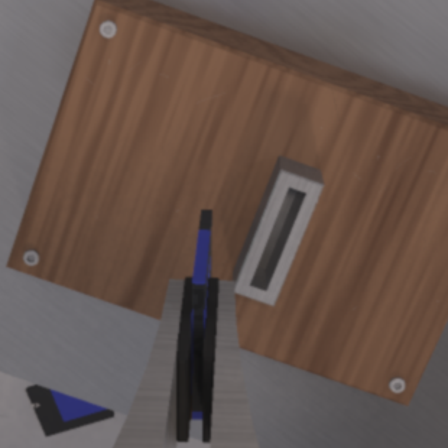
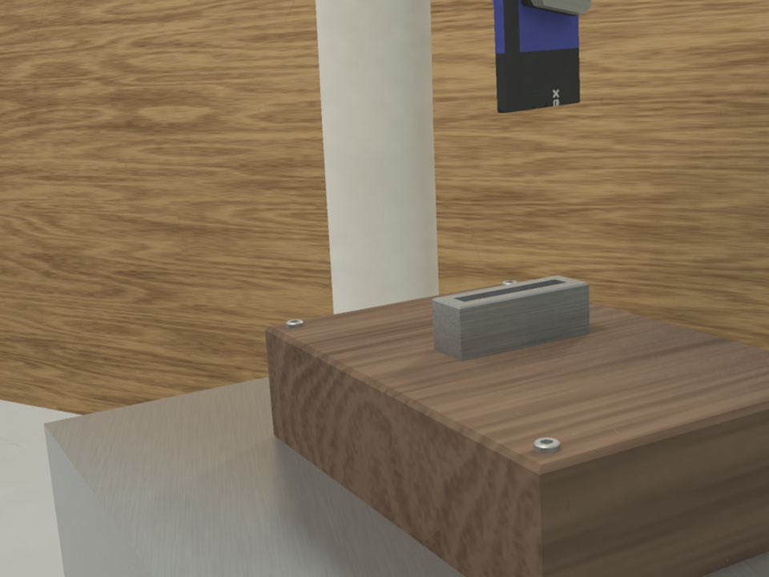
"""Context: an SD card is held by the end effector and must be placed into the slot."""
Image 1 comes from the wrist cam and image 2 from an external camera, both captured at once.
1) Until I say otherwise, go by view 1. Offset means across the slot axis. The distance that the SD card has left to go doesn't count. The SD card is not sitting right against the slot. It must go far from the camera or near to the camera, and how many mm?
Far from the camera, by 10.2 mm.
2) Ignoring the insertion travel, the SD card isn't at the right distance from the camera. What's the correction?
Move it farther from the camera.
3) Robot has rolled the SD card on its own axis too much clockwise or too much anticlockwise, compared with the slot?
anticlockwise
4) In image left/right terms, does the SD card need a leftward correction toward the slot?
No
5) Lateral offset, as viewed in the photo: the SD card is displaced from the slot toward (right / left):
Left
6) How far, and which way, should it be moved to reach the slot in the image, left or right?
15.1 mm right
